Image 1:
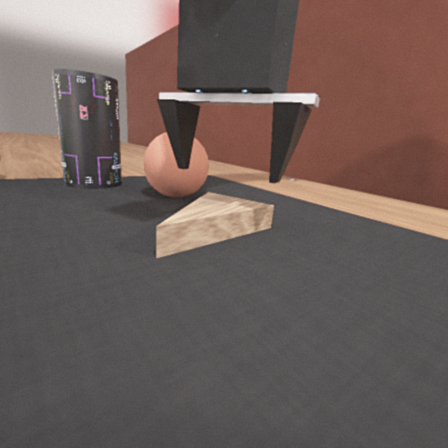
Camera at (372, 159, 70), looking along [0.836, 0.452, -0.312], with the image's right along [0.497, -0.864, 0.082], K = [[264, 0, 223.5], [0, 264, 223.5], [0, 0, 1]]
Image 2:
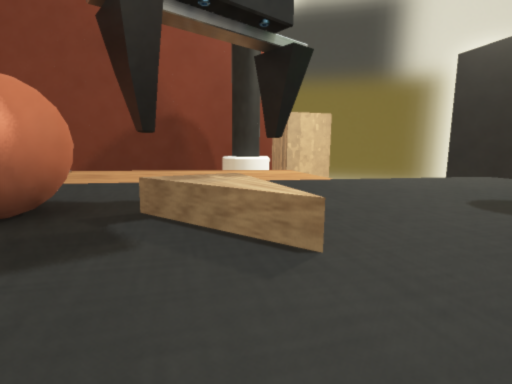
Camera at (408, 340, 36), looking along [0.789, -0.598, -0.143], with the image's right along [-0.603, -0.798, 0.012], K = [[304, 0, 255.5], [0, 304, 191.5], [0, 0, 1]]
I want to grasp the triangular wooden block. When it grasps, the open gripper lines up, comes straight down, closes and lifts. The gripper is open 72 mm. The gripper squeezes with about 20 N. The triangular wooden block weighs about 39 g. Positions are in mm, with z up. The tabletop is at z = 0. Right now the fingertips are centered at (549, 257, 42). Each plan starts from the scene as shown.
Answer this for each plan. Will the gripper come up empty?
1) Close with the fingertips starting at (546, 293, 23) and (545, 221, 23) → Yes
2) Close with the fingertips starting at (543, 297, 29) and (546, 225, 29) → Yes
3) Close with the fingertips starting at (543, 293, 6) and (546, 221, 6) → No
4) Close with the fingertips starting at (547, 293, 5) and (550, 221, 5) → No
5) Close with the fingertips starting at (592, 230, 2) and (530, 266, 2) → Yes
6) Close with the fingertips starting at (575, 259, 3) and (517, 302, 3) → Yes
